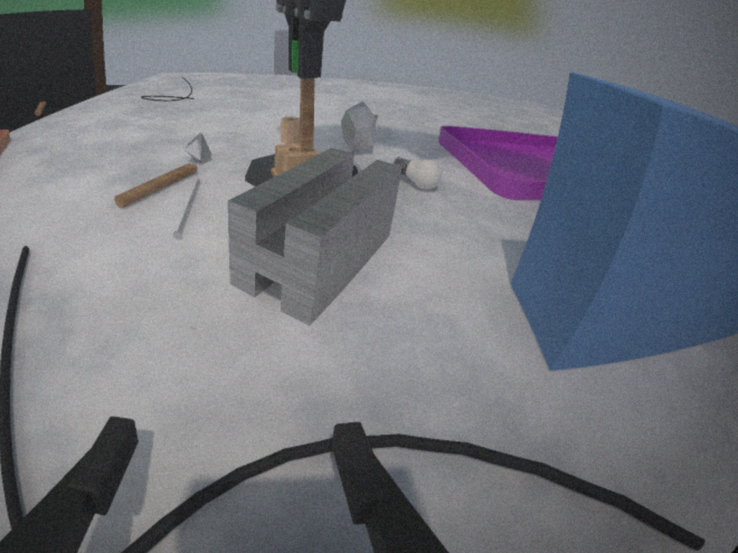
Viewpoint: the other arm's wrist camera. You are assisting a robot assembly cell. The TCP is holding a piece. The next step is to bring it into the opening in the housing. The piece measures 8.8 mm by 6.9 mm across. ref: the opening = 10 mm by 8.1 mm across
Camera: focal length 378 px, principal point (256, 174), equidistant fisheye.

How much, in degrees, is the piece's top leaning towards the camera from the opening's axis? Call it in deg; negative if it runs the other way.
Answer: 2

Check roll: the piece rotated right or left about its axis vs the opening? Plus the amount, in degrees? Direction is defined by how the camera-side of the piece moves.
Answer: Hard to tell from this view: probably between 18 deg left and 20 deg right. A closer look or another angle would help.

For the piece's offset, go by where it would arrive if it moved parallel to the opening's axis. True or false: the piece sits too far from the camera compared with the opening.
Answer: False

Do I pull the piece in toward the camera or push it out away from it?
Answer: Push it out away from the camera, 3.5 mm.

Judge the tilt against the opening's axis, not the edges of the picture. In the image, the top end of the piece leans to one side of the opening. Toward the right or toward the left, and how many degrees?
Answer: Toward the left, 2°

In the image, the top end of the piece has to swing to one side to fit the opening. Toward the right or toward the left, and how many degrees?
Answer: Toward the right, 2°
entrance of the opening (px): (296, 149)
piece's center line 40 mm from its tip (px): (307, 83)
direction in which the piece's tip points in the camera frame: [0.03, 0.91, 0.41]
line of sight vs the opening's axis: 71 deg
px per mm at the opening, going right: 1.6

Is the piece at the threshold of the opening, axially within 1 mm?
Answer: no
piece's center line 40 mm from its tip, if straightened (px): (309, 83)
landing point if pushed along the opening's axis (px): (306, 151)
